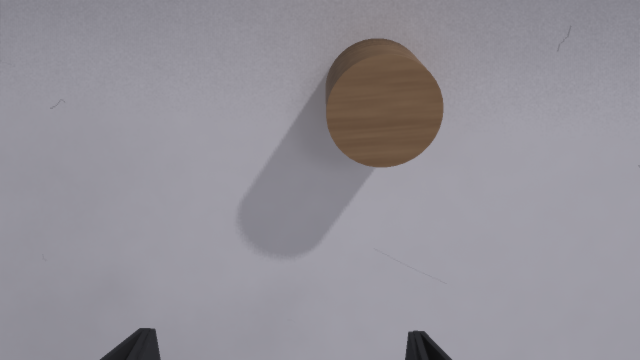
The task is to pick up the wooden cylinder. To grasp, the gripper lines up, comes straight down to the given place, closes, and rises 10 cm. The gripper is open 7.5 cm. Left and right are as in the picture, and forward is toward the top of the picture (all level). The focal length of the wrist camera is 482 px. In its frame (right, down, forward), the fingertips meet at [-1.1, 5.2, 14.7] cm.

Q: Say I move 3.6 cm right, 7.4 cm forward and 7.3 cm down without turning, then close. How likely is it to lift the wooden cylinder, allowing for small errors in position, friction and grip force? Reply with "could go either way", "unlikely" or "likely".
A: could go either way

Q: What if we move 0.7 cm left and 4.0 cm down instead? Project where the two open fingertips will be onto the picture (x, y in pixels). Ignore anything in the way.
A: [172, 270] and [370, 272]

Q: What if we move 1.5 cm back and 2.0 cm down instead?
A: [182, 337] and [393, 340]

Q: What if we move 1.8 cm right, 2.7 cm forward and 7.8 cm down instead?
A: [247, 165] and [423, 167]
